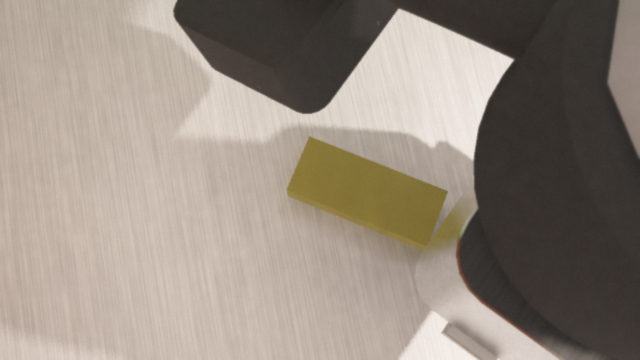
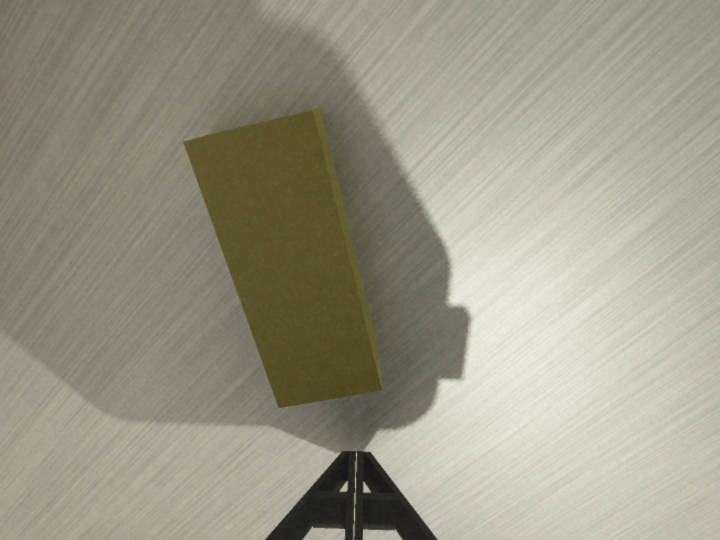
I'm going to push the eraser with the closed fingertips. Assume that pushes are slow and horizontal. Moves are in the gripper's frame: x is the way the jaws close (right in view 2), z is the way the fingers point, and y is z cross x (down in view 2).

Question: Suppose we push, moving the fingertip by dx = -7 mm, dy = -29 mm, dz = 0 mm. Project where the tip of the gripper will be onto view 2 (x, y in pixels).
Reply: [325, 361]

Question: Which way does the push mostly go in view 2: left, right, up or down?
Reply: up

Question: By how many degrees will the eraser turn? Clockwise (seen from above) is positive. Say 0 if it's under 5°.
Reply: 0
